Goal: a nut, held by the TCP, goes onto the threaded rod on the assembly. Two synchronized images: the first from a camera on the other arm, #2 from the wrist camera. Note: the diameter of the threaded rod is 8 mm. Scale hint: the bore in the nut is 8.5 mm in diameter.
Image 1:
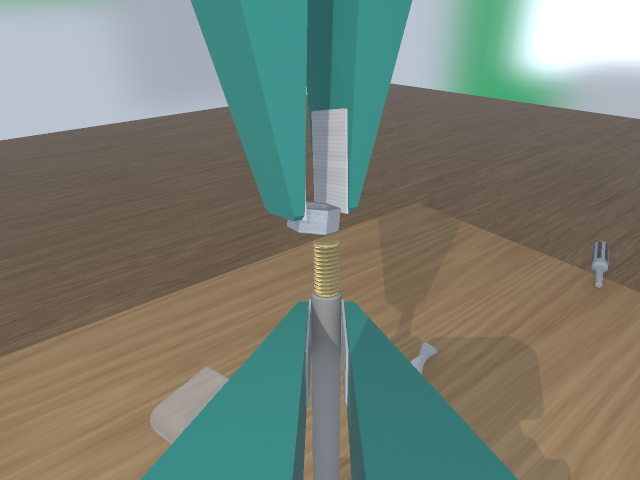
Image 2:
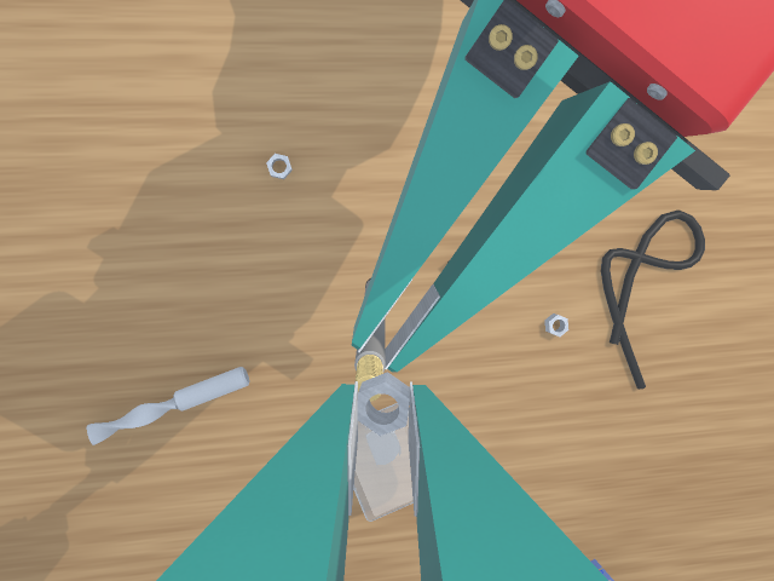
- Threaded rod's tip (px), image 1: [326, 241]
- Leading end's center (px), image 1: [312, 229]
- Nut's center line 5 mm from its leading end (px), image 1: [314, 211]
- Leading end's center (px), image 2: [385, 397]
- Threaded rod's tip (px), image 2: [368, 389]
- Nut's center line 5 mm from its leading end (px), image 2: [383, 406]
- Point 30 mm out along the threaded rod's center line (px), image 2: [364, 449]
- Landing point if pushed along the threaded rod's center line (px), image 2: [385, 390]
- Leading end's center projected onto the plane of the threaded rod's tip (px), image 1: [312, 244]

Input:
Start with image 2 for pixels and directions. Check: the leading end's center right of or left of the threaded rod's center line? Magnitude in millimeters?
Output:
5 mm right

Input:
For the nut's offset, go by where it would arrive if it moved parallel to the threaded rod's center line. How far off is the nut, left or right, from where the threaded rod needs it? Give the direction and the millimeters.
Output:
5 mm right

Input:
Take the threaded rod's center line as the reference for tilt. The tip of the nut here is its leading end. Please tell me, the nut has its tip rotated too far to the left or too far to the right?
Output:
Too far to the right.

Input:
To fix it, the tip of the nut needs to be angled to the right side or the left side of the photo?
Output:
It needs to be angled to the left side.

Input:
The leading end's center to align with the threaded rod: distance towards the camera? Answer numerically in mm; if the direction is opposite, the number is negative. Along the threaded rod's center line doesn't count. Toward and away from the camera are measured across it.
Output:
0
